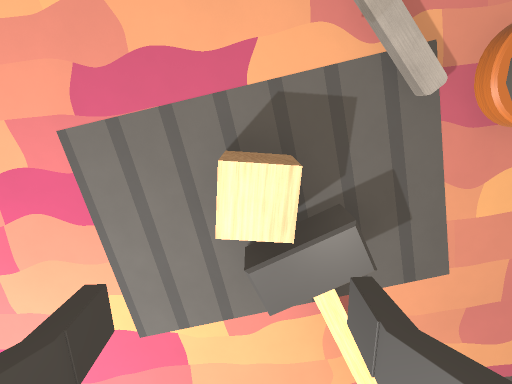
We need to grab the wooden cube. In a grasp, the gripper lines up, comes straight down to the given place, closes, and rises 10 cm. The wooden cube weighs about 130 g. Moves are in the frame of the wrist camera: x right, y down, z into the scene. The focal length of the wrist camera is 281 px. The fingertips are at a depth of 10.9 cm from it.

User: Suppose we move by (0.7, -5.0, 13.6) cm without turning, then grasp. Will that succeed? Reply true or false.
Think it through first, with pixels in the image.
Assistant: Open fingertips: (199, 186) and (305, 183)
Their height above the table: 1.9 cm
Way in: clear.
The fingers overlap it by 4.1 cm from their tips.
Width at the pads: 6.0 cm
Once gripped, the pads press on it head-on.
Weight: about 130 g
Center of mass: (256, 192), 0.4 cm horizontally from the middle of where it's gripped
The pads can hold that.
Answer: true

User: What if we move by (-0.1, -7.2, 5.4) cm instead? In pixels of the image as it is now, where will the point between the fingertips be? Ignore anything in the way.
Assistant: (237, 142)

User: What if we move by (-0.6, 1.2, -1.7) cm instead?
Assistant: (206, 362)

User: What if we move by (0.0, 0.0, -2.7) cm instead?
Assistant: (221, 341)

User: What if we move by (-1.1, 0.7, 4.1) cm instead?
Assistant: (217, 286)

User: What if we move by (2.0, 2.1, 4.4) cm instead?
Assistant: (273, 310)

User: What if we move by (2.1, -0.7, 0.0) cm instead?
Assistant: (283, 286)

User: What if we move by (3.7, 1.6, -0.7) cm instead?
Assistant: (329, 356)

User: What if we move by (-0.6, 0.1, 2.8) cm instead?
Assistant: (222, 282)
